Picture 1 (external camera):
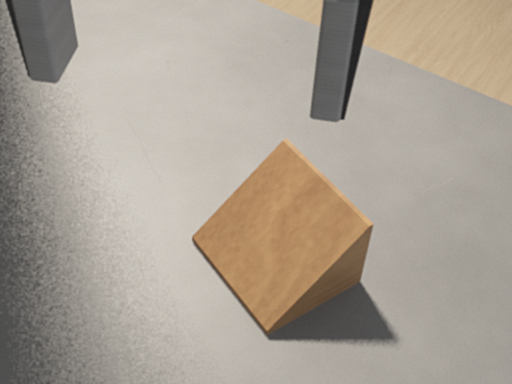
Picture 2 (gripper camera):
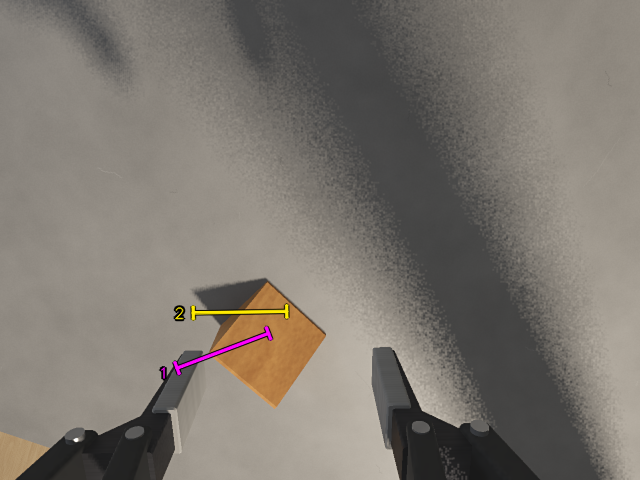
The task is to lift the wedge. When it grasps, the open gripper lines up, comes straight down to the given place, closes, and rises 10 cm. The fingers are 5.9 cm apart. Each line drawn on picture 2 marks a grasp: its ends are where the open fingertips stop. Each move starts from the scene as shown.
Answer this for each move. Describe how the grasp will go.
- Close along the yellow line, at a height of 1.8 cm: It slips out of the fingers as they lift.
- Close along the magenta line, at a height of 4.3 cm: The fingers miss it, and close on air.
